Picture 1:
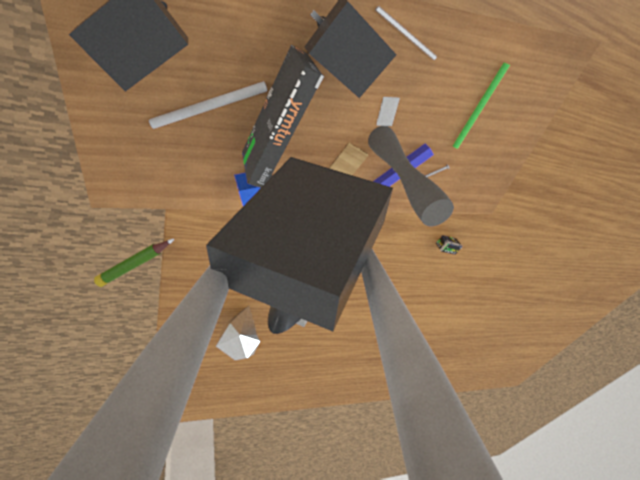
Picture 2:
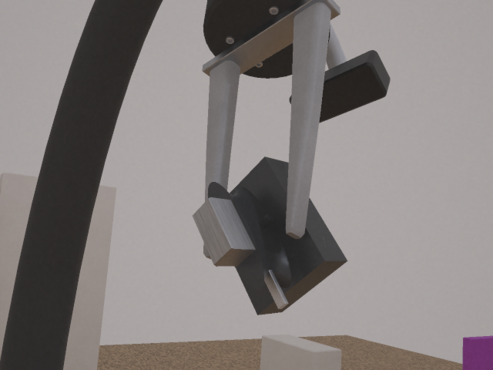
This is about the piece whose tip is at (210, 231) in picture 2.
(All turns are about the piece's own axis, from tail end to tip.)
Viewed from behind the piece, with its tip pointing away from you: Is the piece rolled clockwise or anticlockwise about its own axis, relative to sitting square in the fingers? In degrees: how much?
22.7° clockwise
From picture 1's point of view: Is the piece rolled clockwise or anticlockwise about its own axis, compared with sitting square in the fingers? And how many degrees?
22.7° clockwise
